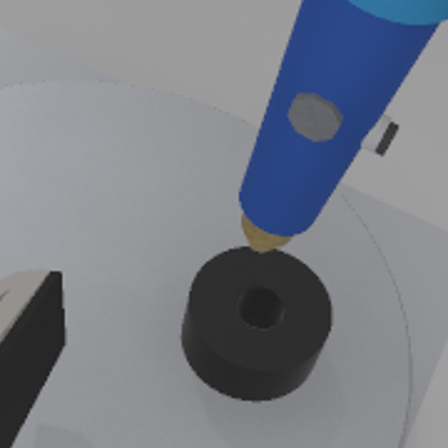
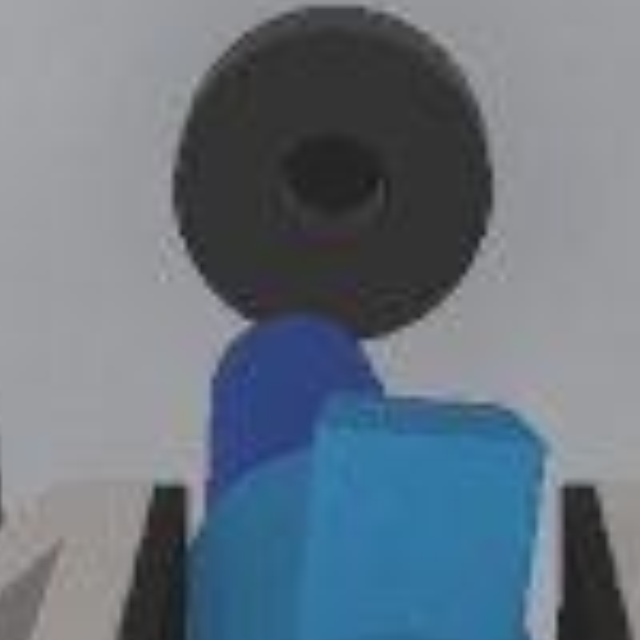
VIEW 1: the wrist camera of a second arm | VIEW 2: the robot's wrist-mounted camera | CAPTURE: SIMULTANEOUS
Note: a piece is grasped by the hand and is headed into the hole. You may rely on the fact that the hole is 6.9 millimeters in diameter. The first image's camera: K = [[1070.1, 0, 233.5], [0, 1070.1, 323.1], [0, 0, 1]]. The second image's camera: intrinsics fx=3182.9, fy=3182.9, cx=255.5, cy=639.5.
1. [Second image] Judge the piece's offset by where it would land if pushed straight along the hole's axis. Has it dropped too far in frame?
Yes
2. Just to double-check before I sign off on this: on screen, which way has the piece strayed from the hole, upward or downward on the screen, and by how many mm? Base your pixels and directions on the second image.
Downward, 5.4 mm
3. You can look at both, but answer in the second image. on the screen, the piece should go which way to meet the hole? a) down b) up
b
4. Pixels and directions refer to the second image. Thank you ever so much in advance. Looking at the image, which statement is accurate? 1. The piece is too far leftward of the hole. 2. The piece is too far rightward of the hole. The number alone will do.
1
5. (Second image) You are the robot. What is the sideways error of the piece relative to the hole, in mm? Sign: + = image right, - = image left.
-2.5 mm
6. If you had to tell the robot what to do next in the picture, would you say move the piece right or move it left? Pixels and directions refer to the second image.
I'd say move it right.
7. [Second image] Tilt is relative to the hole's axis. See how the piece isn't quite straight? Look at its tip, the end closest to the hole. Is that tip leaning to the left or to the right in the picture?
Left
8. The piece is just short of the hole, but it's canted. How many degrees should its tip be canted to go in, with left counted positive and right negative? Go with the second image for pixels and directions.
-4.8°
